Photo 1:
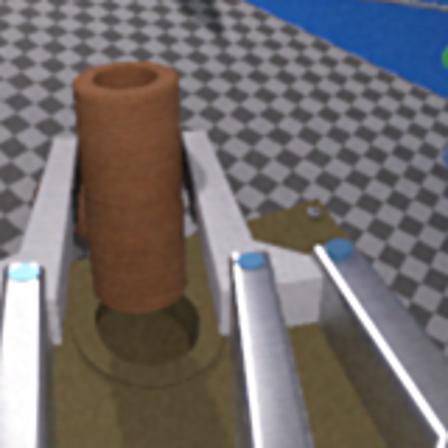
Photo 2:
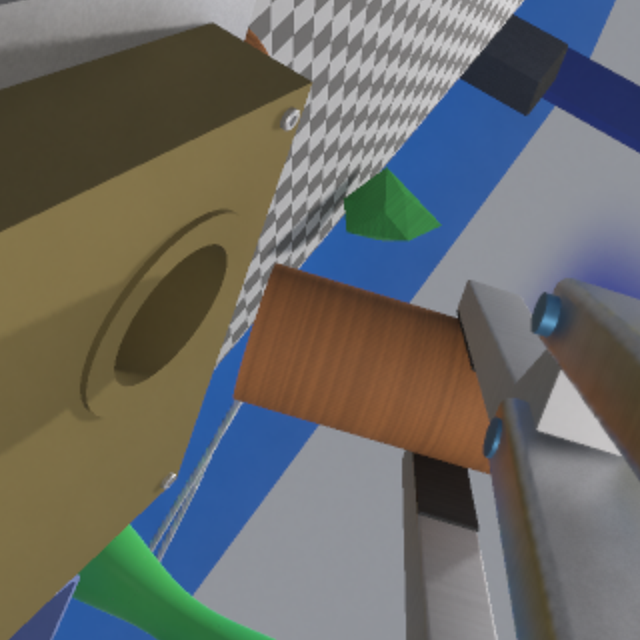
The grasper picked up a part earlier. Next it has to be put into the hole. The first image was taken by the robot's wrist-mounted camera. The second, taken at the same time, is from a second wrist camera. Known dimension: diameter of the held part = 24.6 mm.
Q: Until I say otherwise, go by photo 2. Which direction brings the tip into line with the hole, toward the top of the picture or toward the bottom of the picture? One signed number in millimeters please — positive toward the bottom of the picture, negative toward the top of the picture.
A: 6

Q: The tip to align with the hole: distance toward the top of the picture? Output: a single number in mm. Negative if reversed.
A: -6

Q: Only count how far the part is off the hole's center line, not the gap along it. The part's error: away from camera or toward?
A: Away from the camera.

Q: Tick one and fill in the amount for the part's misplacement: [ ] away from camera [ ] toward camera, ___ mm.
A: Away from camera, 3 mm

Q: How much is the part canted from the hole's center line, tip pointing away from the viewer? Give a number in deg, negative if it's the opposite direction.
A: -12

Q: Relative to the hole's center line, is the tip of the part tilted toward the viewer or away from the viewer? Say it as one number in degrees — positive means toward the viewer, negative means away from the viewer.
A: 12

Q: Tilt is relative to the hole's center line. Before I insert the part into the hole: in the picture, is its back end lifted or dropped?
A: Lifted

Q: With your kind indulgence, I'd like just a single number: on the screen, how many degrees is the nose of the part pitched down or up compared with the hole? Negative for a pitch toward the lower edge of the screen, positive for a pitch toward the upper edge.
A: -18°
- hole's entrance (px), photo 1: (148, 321)
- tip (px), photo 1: (139, 283)
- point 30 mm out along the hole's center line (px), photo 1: (168, 263)
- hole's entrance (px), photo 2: (173, 315)
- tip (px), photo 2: (255, 330)
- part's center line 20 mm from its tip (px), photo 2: (364, 363)
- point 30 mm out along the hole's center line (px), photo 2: (314, 413)
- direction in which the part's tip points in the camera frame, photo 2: [-0.95, -0.29, -0.05]
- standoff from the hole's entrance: 13 mm
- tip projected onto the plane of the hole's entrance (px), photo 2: (197, 291)
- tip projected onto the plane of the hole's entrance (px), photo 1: (132, 307)

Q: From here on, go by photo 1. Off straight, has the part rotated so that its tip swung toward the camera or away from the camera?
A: Toward the camera

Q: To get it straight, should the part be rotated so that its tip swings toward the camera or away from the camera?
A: Away from the camera

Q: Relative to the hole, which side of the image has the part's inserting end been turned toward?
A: Right
